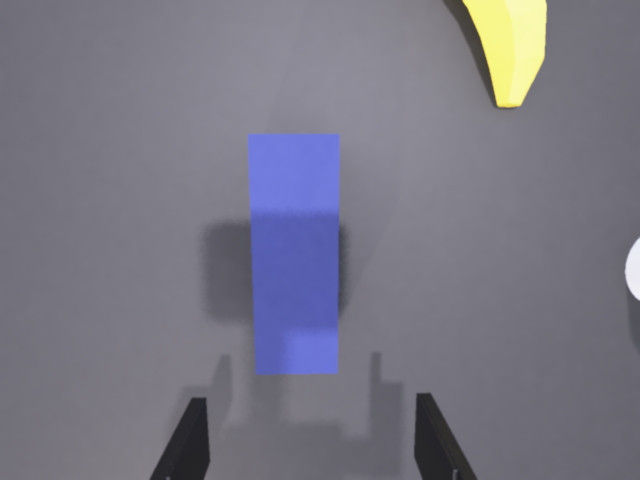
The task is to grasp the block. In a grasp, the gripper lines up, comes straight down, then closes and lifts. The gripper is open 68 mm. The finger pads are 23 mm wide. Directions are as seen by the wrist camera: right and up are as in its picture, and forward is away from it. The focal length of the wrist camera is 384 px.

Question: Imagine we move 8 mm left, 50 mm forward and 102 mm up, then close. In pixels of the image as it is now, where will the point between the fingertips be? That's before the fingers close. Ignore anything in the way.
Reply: [297, 152]

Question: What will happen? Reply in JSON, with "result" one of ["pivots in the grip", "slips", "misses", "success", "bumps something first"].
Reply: {"result": "success"}
